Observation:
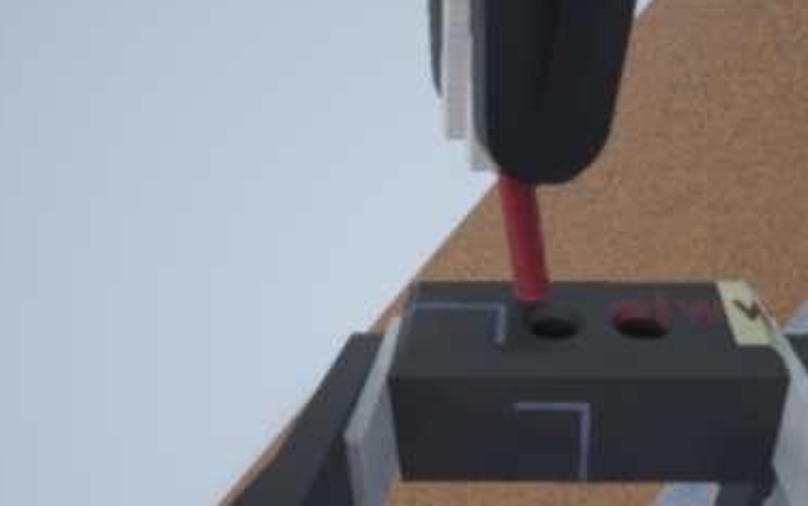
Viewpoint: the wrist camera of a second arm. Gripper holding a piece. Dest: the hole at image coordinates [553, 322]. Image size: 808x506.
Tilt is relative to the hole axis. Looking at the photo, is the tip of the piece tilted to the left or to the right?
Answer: To the right.
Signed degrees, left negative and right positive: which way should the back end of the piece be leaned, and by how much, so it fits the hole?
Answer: +7°
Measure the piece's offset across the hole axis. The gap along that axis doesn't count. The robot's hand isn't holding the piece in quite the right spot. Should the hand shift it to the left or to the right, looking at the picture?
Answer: It should shift it to the right.
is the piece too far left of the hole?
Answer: yes
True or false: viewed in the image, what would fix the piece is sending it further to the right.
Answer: True
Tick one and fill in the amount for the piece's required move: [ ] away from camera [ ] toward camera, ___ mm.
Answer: Toward camera, 5.9 mm
